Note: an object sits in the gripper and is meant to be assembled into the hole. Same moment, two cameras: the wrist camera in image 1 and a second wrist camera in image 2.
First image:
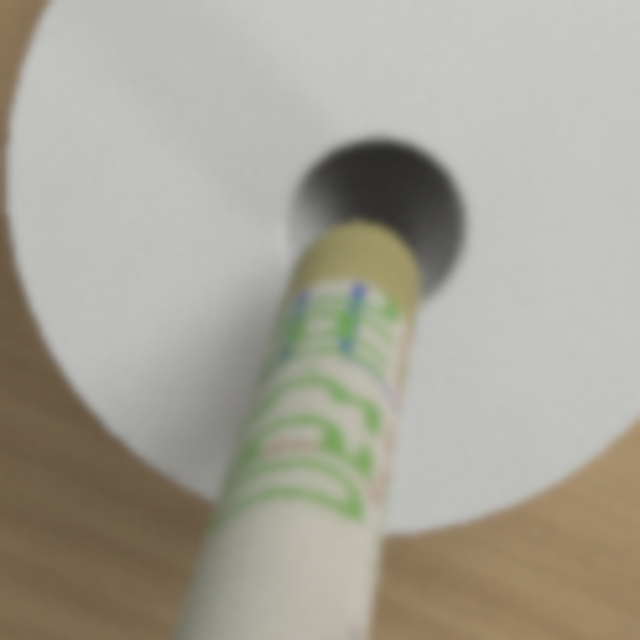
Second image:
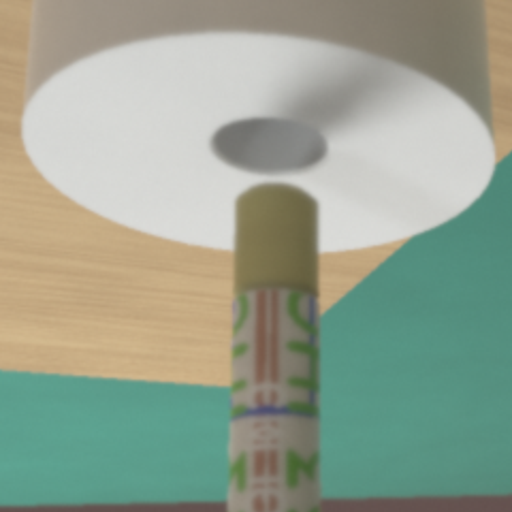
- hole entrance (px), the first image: (374, 230)
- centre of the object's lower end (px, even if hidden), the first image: (355, 285)
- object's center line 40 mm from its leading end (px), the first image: (294, 540)
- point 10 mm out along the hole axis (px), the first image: (363, 275)
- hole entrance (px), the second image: (272, 148)
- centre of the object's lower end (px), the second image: (277, 196)
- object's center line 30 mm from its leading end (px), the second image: (275, 462)
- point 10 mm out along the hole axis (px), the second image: (271, 228)
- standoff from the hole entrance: 6.9 mm
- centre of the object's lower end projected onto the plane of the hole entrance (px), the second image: (277, 141)
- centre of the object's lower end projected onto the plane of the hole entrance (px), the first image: (363, 253)
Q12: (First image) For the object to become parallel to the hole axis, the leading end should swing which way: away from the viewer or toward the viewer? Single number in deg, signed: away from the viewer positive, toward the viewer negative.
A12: 0
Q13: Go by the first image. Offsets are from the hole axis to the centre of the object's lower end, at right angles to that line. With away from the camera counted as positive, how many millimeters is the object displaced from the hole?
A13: 1.8 mm
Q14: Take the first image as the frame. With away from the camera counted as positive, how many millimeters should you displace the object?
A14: -1.8 mm
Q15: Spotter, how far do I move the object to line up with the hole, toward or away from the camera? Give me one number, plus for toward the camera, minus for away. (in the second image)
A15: -1.7 mm
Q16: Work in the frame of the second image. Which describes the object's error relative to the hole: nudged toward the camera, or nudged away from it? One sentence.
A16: It's nudged toward the camera.
